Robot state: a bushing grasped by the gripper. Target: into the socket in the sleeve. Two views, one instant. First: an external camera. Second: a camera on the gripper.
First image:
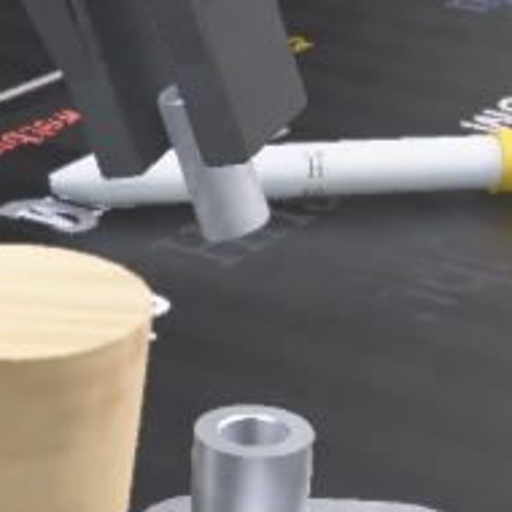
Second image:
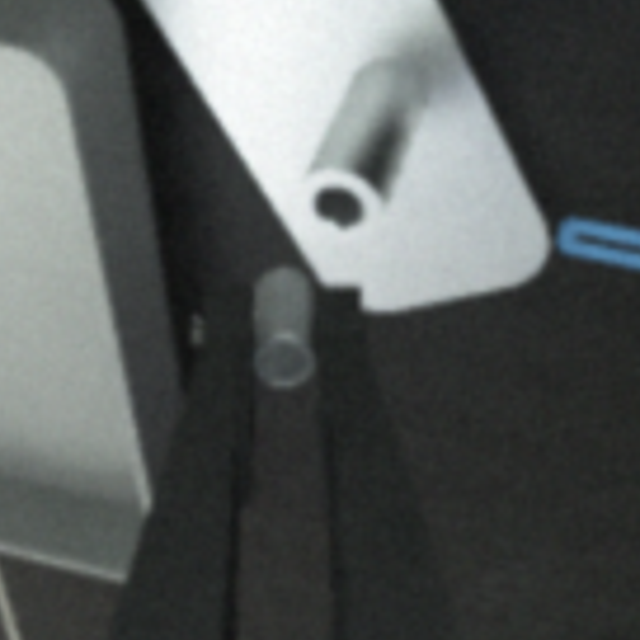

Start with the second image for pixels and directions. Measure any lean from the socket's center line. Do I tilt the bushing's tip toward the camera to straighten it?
Yes.
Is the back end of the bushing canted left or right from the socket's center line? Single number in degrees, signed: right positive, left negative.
13
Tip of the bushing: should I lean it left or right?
Right.
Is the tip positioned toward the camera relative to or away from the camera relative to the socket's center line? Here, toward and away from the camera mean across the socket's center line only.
toward
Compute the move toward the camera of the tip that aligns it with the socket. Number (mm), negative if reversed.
-6.4
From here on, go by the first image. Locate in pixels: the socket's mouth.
(253, 430)
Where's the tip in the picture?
(237, 224)
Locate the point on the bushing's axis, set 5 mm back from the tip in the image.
(222, 183)
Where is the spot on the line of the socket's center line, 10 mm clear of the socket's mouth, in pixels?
(258, 351)
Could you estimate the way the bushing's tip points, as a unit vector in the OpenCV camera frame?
[0.34, 0.83, 0.45]
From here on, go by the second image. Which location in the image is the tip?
(284, 292)
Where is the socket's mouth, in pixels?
(338, 207)
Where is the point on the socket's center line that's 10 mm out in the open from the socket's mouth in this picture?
(320, 249)
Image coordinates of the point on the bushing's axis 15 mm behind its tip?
(284, 357)
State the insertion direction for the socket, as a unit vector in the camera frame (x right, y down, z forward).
[0.30, -0.69, 0.66]
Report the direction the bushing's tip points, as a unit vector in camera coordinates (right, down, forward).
[0.00, -0.57, 0.82]
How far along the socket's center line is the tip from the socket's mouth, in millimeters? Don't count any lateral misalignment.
27.4 mm
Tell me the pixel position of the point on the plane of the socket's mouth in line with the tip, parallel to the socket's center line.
(339, 172)
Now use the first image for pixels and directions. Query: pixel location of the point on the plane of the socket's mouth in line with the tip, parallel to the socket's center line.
(224, 451)
